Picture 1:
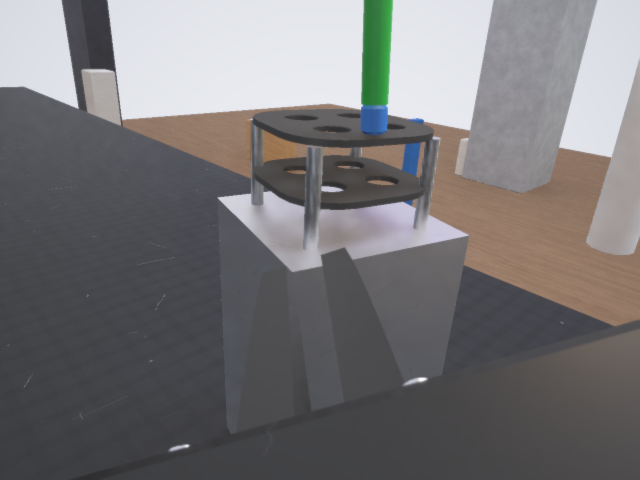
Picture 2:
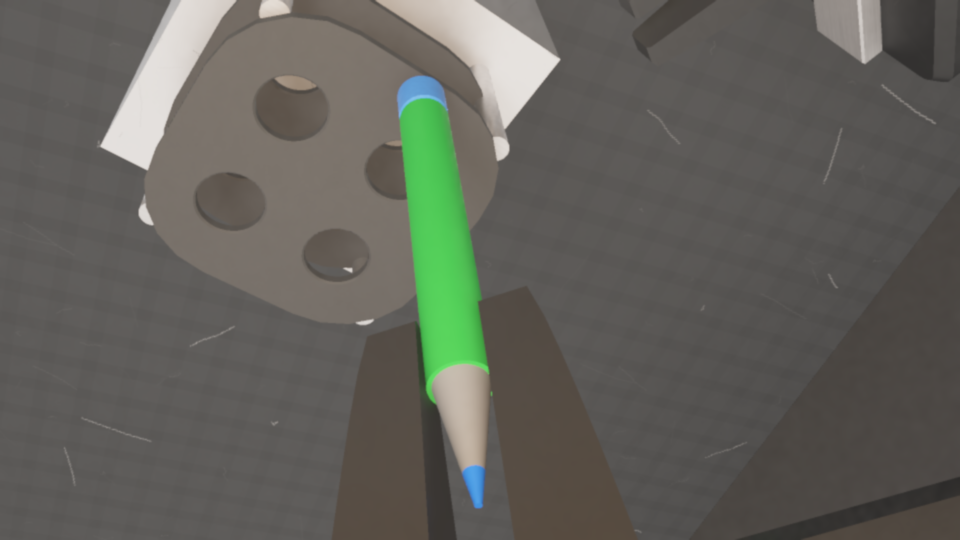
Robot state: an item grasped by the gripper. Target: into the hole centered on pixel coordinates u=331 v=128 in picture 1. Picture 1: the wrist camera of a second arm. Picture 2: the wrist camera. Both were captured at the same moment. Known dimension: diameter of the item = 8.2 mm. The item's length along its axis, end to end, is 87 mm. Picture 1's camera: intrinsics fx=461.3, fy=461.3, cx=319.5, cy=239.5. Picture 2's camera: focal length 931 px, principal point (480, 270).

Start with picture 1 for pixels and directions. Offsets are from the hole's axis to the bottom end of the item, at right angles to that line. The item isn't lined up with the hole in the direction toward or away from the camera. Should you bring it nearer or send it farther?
Farther
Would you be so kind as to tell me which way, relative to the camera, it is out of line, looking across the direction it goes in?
Toward the camera
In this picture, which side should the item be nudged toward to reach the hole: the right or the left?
It should be nudged toward the left.
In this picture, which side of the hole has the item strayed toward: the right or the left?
It has strayed toward the right.
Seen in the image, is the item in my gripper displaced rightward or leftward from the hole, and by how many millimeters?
Rightward, 13 mm
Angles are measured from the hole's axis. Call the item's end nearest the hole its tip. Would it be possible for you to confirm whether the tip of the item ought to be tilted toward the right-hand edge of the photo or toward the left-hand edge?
It ought to be tilted toward the left-hand edge.
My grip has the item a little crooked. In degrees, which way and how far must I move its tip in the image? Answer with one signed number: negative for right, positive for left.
3.4°
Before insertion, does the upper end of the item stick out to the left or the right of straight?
left
